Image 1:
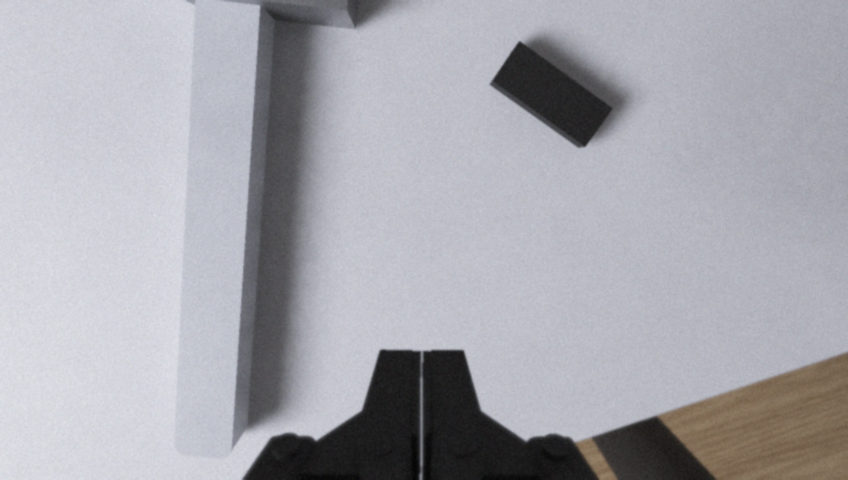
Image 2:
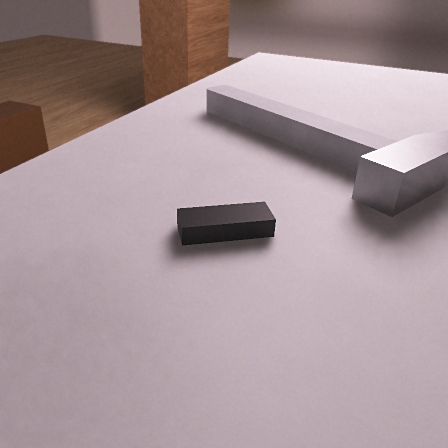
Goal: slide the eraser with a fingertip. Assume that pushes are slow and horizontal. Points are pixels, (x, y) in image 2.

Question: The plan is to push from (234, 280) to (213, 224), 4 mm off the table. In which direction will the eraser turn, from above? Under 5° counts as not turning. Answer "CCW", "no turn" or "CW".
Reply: CW
